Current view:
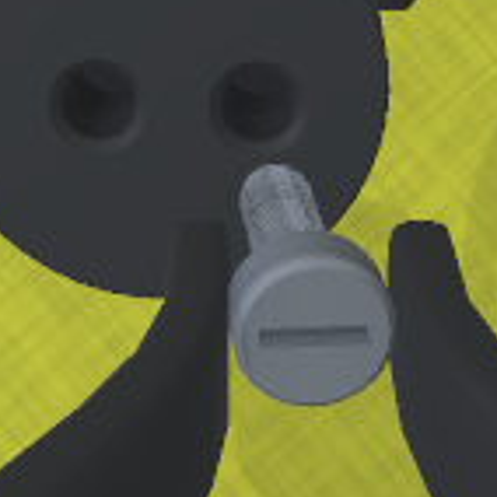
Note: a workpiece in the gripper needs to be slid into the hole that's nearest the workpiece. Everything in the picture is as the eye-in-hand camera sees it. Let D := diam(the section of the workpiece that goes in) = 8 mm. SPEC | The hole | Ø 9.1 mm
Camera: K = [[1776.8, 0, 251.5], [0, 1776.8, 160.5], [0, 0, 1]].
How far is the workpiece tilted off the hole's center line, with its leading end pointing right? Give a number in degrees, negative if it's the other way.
-7

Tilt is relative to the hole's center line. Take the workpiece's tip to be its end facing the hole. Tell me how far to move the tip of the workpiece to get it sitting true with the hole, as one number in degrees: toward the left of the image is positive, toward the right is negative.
-7°

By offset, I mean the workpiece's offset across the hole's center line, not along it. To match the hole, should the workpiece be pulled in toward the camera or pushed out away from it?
Pulled in

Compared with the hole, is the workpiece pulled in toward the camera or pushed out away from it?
Pushed out

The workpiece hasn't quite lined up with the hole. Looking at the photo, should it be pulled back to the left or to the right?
It should be pulled back to the left.

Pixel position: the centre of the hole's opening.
(258, 108)

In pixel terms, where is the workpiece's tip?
(275, 196)

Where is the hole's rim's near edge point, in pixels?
(260, 71)

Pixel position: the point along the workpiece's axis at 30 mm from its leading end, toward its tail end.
(309, 313)

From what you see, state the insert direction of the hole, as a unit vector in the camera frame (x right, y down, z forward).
[0.02, -0.34, 0.94]

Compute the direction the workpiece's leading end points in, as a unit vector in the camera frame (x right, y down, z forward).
[-0.09, -0.35, 0.93]

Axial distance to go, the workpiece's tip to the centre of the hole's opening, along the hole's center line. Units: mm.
15 mm

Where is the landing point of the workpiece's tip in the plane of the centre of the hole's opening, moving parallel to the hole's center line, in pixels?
(276, 149)

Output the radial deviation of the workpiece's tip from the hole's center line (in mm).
5 mm
